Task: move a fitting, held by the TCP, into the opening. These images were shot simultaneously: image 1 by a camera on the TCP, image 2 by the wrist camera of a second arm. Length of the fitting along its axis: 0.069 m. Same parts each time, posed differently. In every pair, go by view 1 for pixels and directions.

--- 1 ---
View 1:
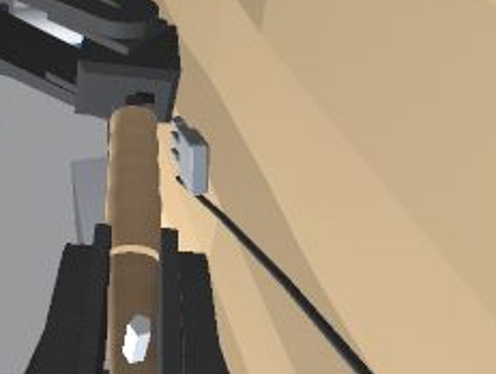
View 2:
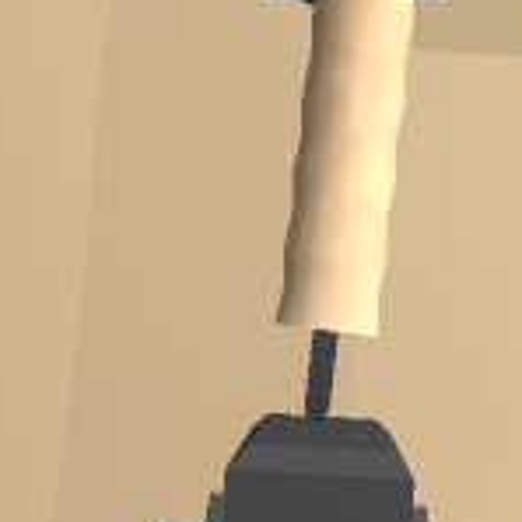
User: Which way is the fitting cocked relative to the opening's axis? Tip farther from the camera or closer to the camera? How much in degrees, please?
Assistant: 4 degrees closer

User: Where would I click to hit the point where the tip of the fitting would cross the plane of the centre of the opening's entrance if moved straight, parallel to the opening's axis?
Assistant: (134, 96)

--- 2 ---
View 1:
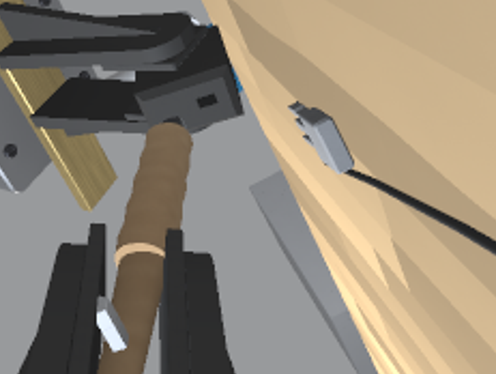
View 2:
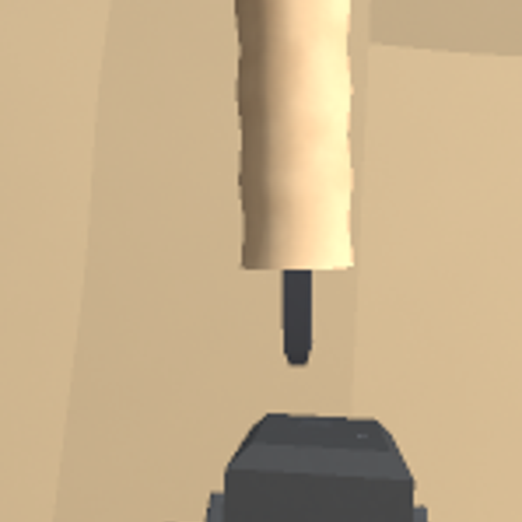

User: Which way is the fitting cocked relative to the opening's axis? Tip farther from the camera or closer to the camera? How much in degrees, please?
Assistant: 2 degrees farther

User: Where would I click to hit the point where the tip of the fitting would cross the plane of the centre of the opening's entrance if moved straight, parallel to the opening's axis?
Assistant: (173, 105)

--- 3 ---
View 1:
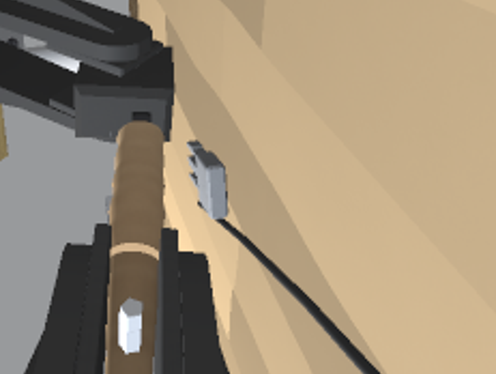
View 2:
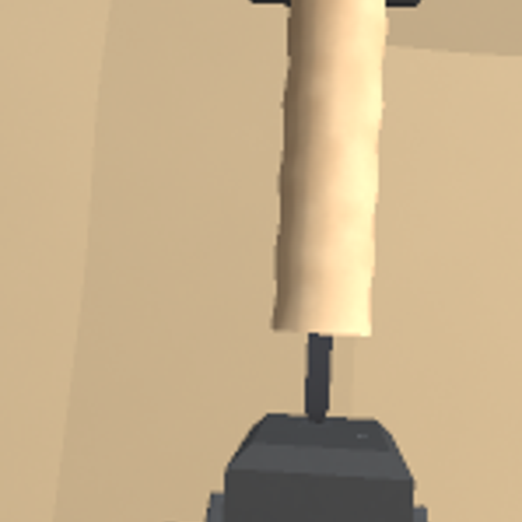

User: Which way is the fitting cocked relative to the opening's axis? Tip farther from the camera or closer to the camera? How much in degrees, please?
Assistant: 0 degrees

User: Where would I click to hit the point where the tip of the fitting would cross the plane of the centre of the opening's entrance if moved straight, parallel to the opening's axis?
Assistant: (141, 117)

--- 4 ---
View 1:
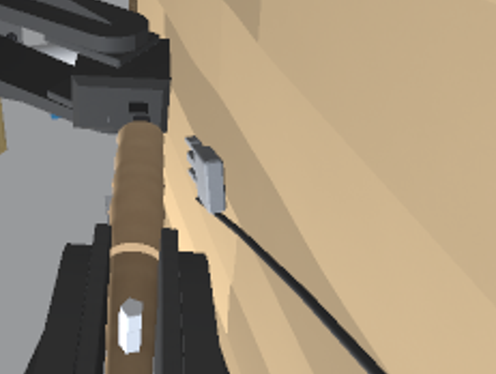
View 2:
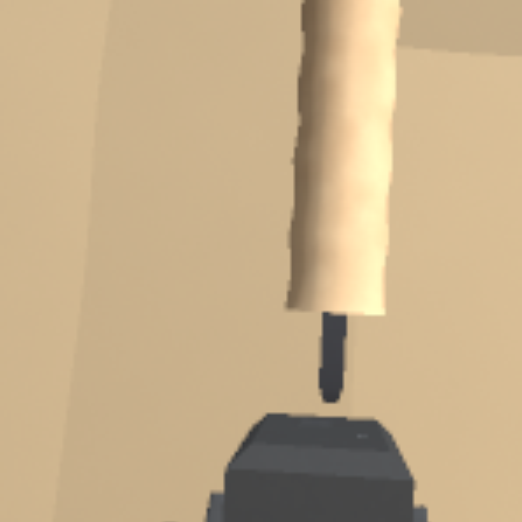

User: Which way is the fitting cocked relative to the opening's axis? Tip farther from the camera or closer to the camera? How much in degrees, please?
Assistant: 0 degrees

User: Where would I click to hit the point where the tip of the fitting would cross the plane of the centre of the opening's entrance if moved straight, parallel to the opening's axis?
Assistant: (142, 112)

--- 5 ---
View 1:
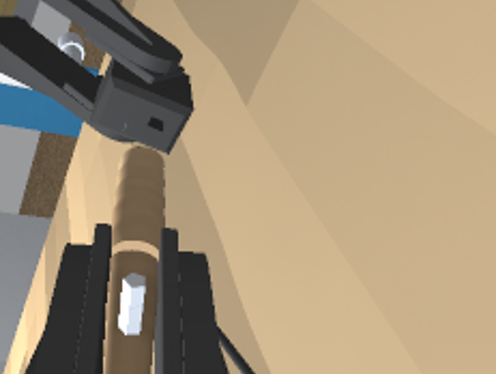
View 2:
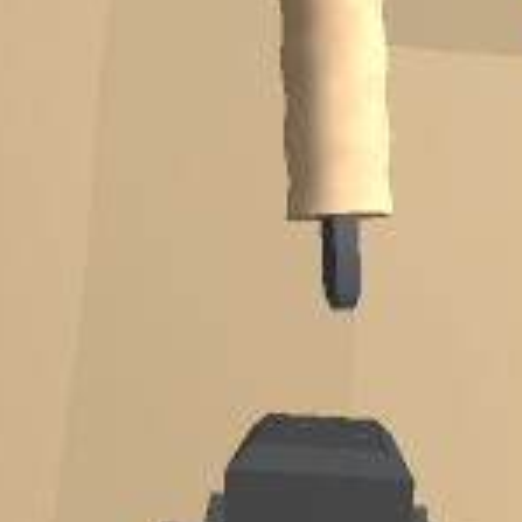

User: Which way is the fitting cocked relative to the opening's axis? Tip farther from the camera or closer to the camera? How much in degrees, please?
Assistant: 6 degrees farther

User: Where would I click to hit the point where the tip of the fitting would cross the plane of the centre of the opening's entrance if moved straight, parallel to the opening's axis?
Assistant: (144, 126)

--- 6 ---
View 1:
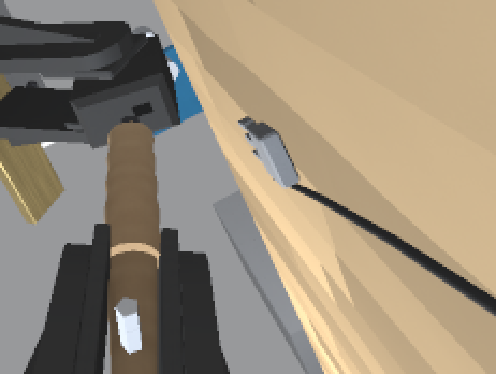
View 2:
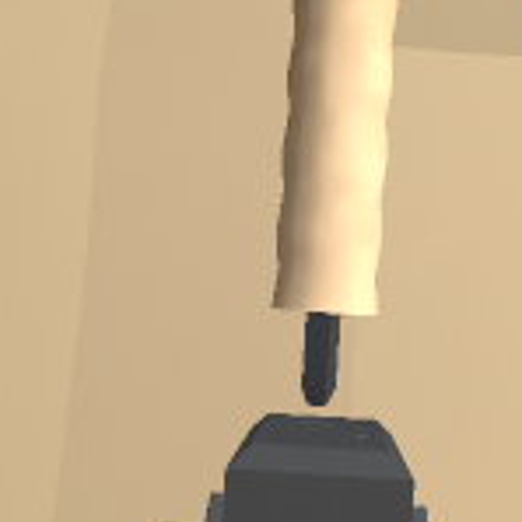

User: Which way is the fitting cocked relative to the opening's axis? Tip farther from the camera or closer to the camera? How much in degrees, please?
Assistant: 1 degree closer

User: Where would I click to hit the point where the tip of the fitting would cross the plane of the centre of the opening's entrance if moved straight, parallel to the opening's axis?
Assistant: (130, 113)
